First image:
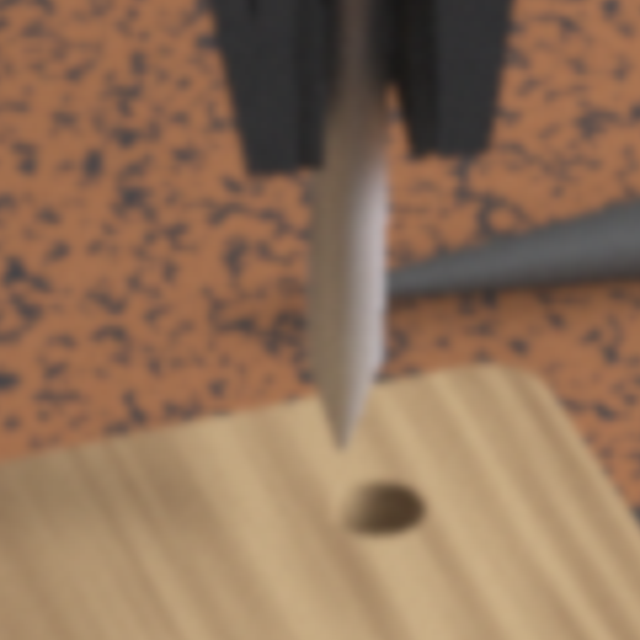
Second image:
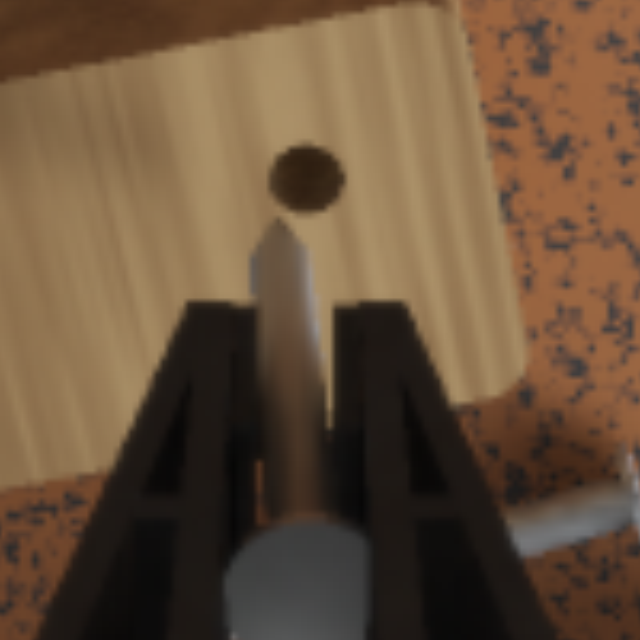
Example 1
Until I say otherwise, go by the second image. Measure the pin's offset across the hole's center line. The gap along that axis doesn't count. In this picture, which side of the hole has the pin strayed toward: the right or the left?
It has strayed toward the left.
